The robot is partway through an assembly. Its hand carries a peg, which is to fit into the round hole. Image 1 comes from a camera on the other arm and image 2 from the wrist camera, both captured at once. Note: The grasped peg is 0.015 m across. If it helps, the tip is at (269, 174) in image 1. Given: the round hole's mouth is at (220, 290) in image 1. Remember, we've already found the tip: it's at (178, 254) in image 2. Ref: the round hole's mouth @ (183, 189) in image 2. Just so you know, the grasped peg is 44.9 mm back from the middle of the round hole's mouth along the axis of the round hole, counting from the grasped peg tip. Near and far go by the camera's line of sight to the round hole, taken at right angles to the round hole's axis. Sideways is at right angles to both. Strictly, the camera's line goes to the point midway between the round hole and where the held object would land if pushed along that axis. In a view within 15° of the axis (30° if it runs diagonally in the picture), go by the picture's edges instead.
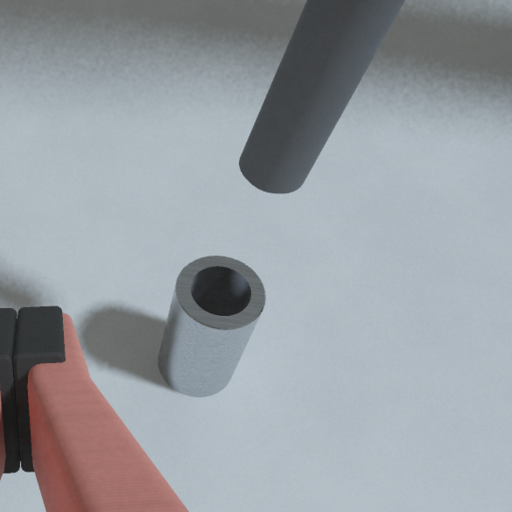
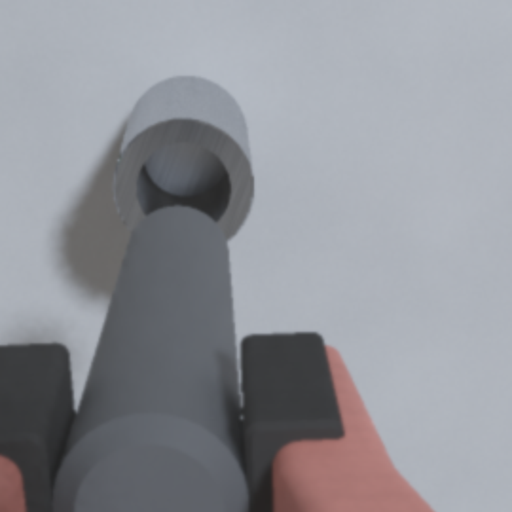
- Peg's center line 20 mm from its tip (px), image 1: (305, 101)
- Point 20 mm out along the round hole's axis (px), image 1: (236, 246)
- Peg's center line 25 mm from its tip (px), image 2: (173, 294)
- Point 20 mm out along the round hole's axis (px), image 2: (181, 220)
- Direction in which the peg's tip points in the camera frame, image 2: [-0.03, -0.31, 0.95]
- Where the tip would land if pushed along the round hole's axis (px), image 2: (183, 178)
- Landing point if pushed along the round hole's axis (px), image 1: (227, 289)

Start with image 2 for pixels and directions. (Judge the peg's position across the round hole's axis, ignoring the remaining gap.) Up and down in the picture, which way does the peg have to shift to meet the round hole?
Down

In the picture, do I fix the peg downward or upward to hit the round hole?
Fix it downward in the picture.

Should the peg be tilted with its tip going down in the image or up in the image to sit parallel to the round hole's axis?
Up
